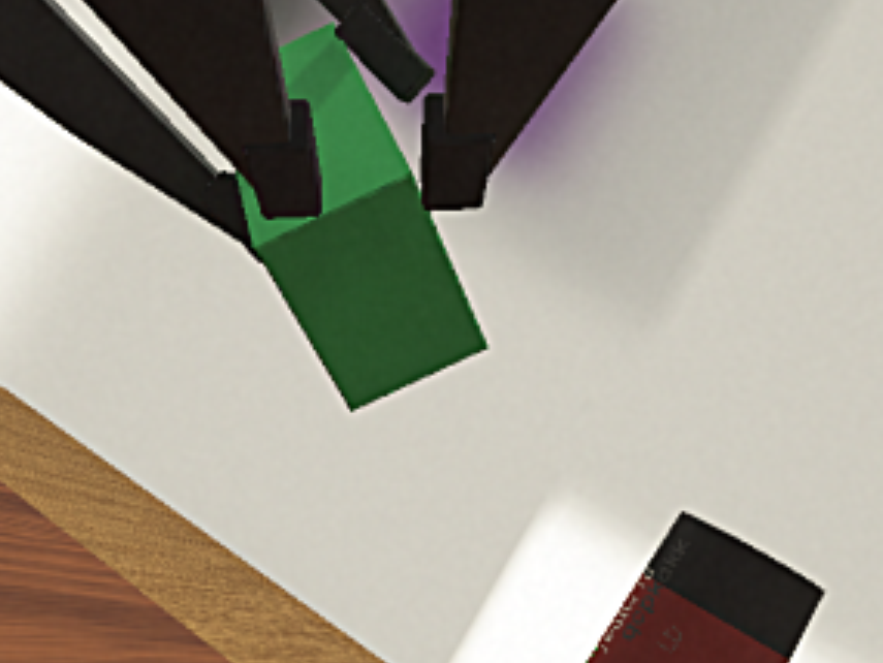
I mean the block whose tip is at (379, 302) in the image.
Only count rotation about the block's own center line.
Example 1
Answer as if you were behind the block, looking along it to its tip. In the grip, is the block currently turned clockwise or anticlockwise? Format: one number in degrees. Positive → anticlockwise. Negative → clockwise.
25.4
